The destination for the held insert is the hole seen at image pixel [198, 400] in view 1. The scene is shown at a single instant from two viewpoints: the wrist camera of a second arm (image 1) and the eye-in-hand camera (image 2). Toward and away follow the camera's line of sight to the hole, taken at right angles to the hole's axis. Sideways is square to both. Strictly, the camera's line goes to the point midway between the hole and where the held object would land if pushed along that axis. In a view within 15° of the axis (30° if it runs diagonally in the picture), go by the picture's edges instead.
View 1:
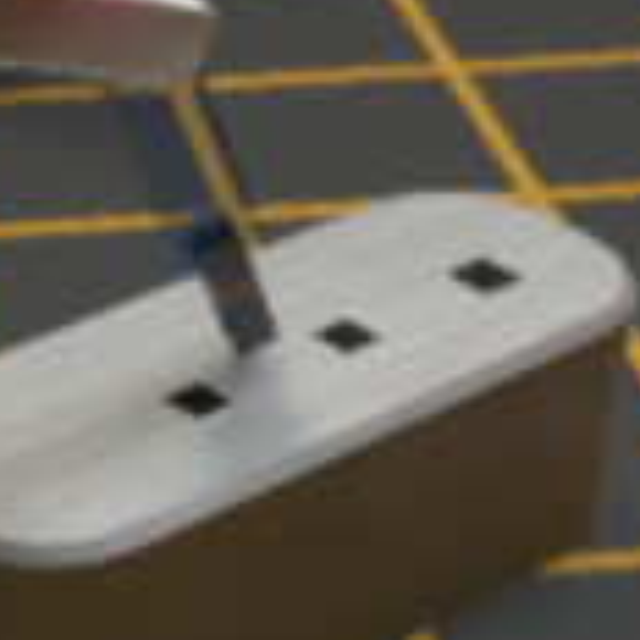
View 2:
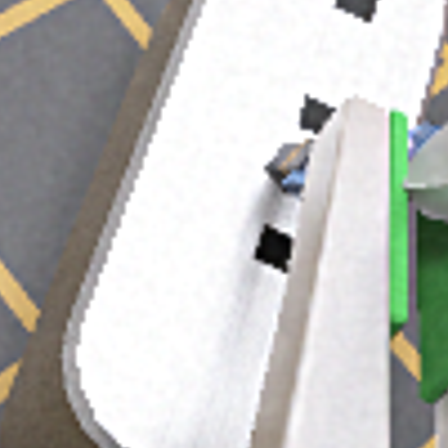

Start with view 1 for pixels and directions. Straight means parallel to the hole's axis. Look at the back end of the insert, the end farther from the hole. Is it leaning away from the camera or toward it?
Toward it

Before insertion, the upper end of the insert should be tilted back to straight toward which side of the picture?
Right

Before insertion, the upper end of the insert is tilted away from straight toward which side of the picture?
Left

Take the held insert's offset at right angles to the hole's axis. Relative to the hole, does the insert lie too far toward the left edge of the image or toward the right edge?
It lies too far toward the right edge.

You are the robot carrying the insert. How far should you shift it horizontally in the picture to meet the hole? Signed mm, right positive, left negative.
-3.8 mm

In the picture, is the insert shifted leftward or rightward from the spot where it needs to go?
It's shifted rightward.

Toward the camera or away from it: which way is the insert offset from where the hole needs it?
Away
